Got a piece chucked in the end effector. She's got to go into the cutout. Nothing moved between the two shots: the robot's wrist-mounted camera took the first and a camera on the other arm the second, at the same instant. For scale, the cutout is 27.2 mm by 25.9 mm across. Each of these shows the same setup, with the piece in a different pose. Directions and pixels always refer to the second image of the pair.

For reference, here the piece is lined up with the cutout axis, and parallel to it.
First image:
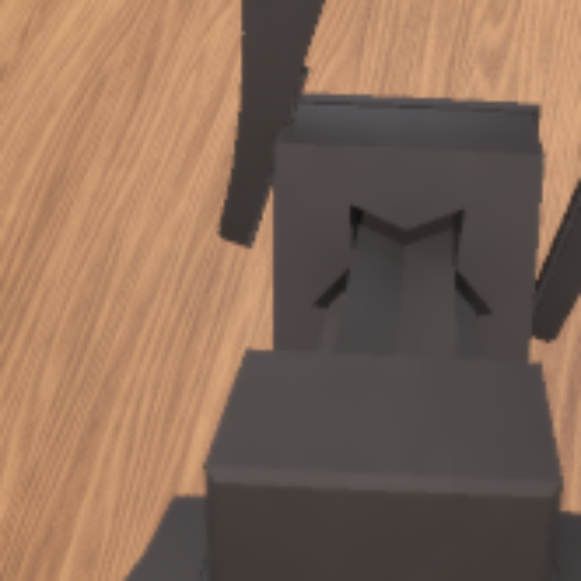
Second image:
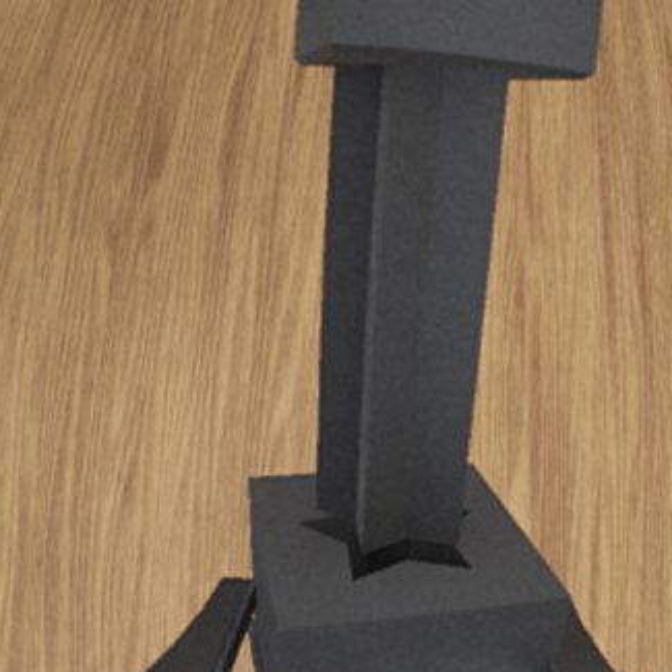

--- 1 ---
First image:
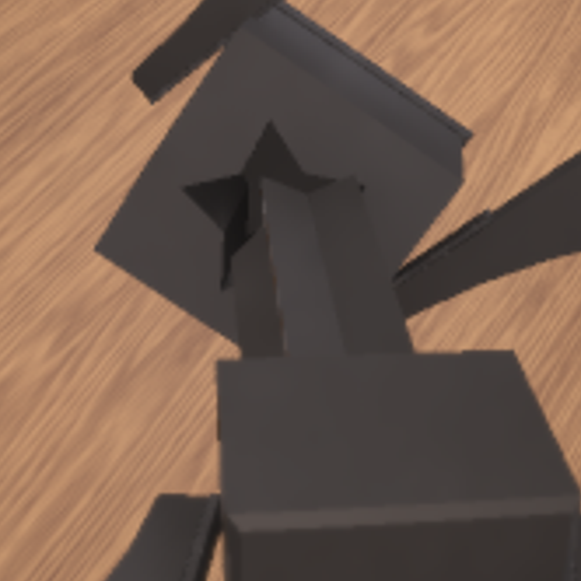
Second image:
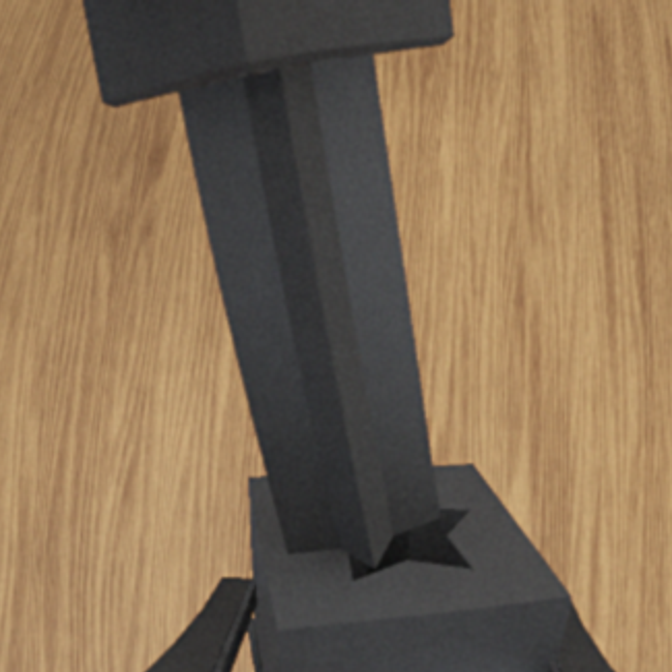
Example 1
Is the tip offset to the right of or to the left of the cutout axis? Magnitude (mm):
Left, 4.7 mm
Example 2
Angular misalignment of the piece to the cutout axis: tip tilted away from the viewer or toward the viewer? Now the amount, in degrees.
Away, 3.7°
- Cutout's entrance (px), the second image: (393, 531)
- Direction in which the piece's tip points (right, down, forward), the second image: [0.12, 0.84, 0.53]

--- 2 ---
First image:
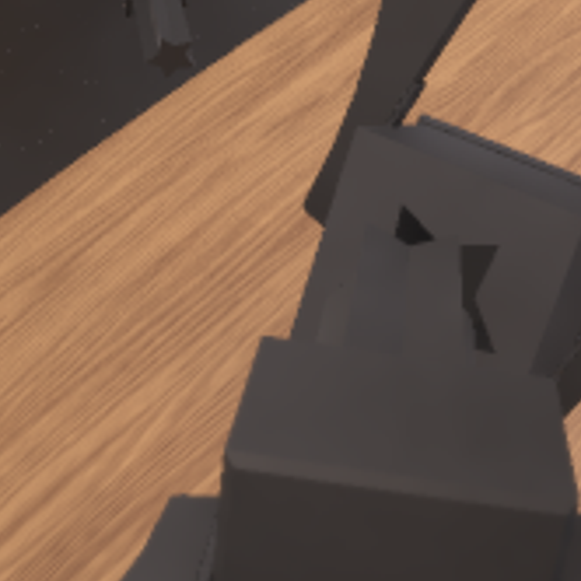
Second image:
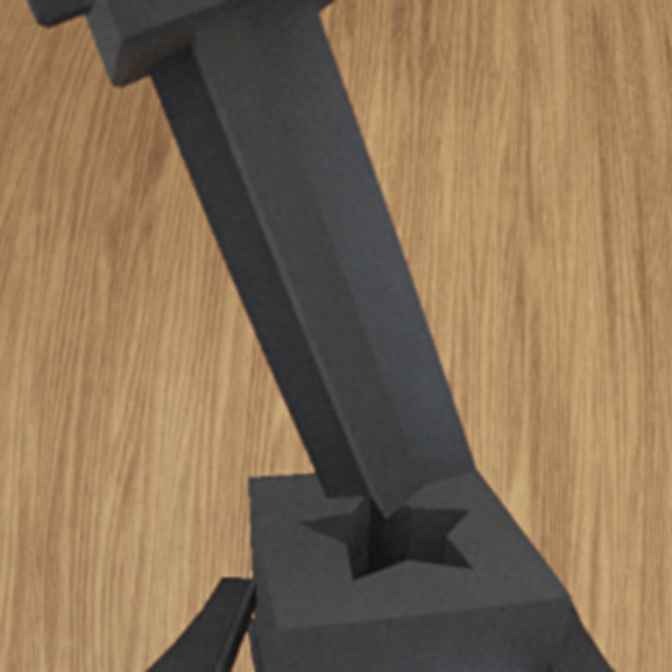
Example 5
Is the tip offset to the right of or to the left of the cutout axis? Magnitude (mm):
Right, 1.0 mm
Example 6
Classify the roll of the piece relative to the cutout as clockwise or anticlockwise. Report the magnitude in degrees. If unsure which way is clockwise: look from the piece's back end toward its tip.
Anticlockwise, 8.9°
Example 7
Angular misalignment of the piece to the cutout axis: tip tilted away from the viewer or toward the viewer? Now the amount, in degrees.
Away, 2.5°
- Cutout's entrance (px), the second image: (393, 531)
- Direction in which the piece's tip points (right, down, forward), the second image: [0.30, 0.82, 0.49]
